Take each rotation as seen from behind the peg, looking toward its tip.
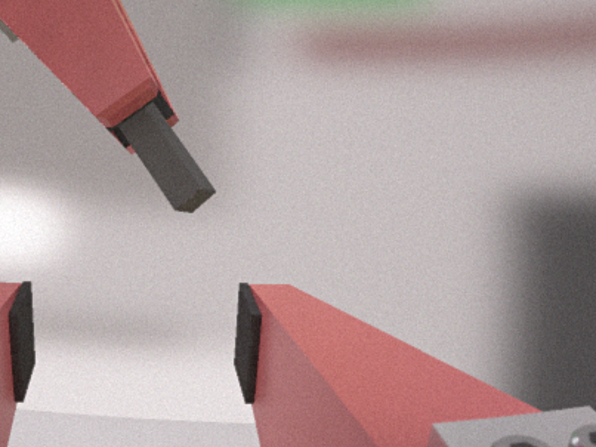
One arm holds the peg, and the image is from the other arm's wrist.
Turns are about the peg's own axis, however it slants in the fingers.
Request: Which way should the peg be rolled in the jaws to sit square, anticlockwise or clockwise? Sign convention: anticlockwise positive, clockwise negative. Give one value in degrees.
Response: 18
